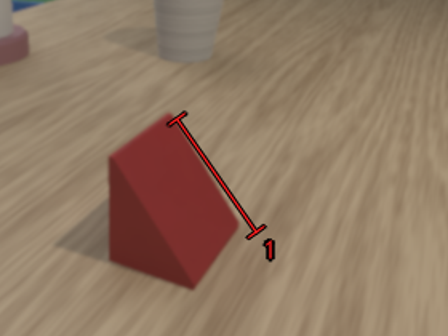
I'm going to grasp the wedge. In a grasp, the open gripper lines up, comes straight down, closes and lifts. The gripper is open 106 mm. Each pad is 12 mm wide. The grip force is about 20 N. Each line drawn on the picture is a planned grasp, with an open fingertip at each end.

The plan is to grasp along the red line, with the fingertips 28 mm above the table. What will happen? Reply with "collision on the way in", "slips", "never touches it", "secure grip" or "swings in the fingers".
slips
